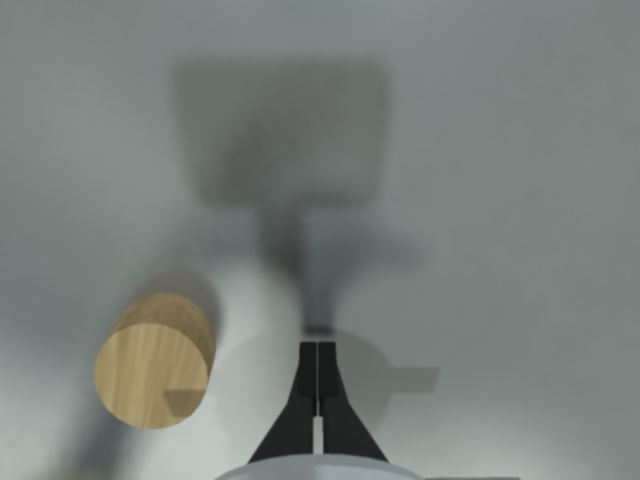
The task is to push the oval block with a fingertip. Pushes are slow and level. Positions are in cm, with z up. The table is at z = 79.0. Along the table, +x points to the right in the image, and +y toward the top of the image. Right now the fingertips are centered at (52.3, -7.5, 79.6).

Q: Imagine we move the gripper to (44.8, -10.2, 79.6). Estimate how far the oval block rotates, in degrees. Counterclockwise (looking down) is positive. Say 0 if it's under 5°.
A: -41

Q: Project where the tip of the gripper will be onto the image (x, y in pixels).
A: (142, 395)

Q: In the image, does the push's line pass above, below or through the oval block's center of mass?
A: Below it
